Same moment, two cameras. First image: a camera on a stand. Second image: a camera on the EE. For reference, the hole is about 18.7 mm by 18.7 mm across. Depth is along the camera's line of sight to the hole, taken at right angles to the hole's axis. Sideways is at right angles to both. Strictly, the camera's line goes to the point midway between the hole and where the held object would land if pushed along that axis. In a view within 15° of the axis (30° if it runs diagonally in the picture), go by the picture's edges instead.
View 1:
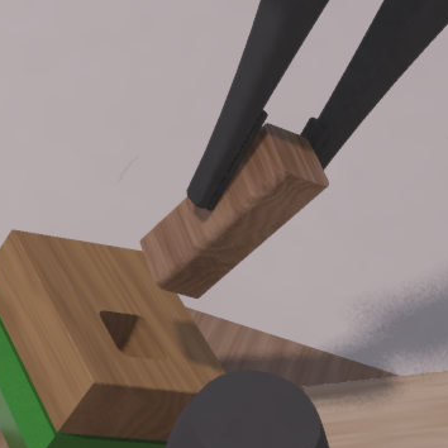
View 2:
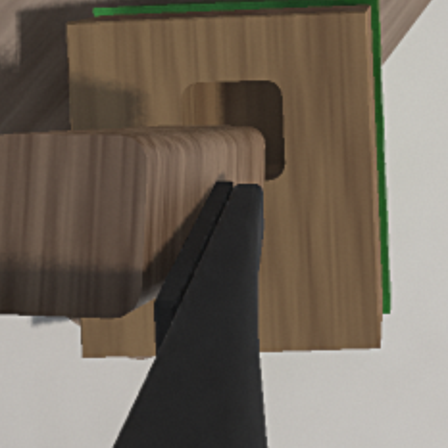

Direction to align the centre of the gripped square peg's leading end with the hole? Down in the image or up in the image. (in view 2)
Up

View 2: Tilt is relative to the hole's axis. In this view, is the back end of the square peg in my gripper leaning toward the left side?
Yes

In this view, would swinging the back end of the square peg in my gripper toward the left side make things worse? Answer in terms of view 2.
Yes

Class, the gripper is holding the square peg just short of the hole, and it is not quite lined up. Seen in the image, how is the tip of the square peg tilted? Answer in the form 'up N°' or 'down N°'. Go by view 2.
down 10°

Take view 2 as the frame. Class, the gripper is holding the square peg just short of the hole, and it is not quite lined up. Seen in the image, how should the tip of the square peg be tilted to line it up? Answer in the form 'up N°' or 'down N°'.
up 10°

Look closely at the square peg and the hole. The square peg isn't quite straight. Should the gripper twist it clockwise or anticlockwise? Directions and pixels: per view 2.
anticlockwise

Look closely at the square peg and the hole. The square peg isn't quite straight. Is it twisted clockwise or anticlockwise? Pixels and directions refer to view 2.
clockwise
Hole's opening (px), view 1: x=133, y=335
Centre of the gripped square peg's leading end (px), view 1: x=170, y=268
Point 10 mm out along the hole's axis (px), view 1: x=151, y=311
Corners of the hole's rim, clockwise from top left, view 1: x=95, y=309, x=144, y=316, x=171, y=361, x=121, y=355
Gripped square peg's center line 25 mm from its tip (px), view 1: x=228, y=216
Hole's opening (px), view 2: x=233, y=131
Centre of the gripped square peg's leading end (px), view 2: x=206, y=184
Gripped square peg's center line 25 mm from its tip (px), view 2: x=151, y=199
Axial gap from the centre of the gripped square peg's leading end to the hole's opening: 23.6 mm
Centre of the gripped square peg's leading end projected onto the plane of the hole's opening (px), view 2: x=233, y=152
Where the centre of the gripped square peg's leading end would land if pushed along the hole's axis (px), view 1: x=128, y=326
